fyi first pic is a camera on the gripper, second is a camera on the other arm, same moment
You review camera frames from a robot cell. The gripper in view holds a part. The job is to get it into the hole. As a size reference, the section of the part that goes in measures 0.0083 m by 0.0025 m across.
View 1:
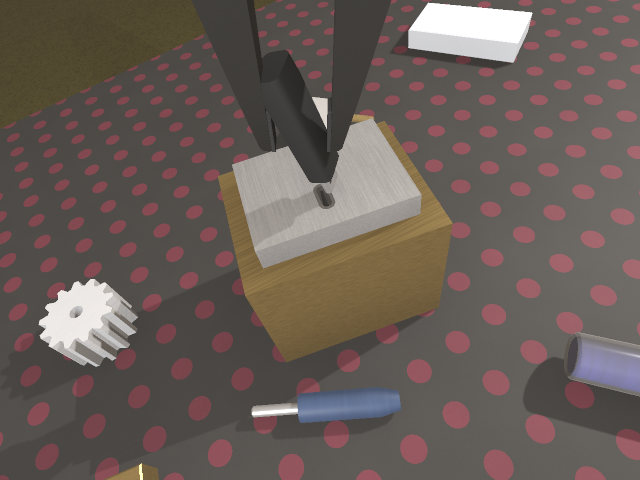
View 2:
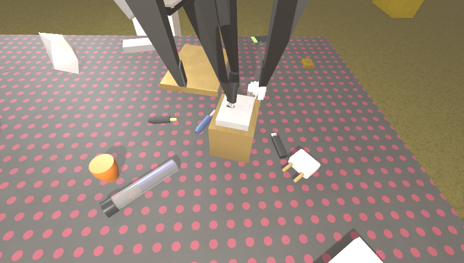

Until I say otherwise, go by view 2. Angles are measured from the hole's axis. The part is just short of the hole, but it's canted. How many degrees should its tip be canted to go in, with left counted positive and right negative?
-3°

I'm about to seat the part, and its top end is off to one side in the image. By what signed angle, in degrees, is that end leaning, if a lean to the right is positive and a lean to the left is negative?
3°

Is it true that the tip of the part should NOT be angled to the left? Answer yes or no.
yes

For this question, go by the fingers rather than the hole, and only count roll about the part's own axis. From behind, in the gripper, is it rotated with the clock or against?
with

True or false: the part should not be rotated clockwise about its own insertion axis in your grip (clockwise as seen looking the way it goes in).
True

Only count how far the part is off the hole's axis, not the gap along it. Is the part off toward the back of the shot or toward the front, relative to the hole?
Toward the front

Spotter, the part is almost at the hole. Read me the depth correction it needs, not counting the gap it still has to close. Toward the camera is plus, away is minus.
-3.6 mm

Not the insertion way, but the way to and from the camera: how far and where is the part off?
3.6 mm too close to the camera

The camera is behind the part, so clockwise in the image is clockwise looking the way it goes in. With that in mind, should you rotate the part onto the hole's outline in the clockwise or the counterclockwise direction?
Rotate it in the counterclockwise direction.

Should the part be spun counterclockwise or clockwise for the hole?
Counterclockwise

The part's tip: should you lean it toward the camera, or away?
away

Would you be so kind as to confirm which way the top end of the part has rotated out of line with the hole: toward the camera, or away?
Away
